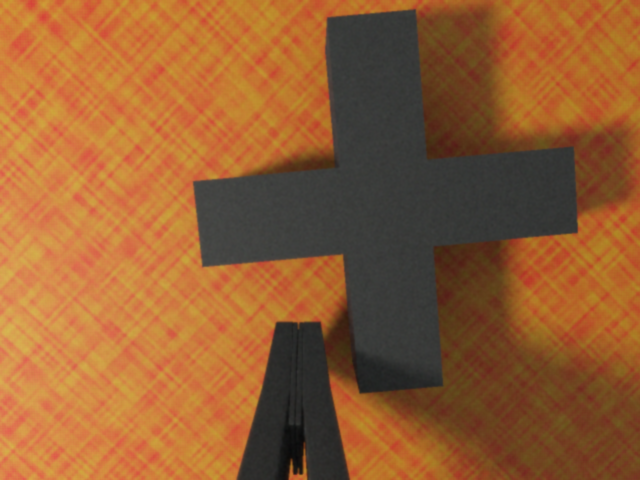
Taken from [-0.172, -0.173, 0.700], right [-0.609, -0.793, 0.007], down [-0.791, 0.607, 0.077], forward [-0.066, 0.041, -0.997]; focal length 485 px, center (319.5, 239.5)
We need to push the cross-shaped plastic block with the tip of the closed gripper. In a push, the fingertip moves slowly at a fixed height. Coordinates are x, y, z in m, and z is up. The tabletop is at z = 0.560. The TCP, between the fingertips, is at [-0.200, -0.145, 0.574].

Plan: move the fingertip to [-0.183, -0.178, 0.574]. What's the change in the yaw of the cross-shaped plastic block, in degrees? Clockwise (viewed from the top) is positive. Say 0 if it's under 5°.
0
